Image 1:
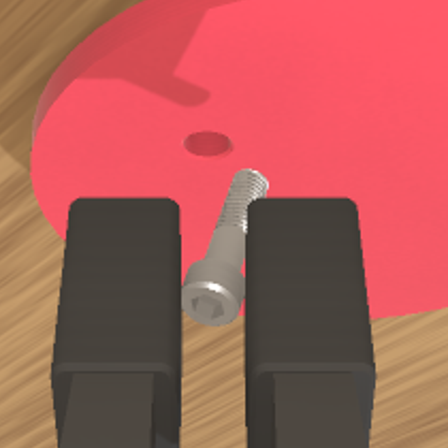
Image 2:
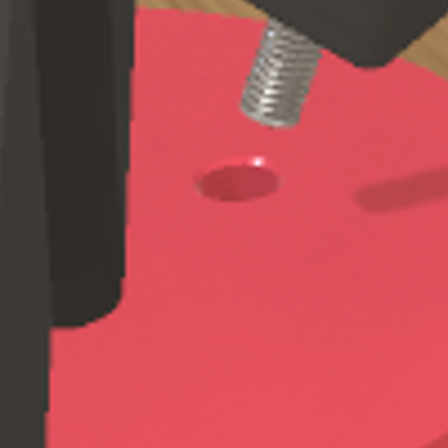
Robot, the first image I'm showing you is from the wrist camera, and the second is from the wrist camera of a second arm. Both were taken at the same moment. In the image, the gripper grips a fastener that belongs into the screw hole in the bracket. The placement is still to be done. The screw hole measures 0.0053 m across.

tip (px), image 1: [250, 182]
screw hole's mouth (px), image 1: [207, 146]
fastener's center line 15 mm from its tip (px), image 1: [216, 281]
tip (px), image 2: [267, 114]
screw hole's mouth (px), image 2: [239, 179]
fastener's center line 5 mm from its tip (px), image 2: [292, 43]
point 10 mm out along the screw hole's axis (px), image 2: [229, 39]
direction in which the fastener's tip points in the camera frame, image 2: [-0.31, 0.90, 0.30]
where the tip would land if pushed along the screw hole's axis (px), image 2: [275, 228]
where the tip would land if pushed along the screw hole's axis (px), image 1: [250, 118]
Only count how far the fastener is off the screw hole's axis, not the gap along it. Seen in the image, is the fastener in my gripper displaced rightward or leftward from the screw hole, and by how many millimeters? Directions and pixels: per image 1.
Rightward, 5 mm
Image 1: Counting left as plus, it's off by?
-5 mm
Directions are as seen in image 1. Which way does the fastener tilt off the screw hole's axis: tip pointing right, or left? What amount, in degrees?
right, 13.9 degrees
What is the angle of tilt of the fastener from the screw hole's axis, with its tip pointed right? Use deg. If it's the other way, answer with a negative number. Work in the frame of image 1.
13.9
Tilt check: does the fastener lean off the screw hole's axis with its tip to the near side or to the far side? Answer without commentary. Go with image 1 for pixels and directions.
far side
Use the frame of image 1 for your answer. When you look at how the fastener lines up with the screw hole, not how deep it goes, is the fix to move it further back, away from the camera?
Yes
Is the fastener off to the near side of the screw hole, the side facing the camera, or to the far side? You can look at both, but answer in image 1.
near
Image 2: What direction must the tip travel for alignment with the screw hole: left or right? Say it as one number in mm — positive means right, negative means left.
-2
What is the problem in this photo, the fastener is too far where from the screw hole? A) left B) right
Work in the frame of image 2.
B
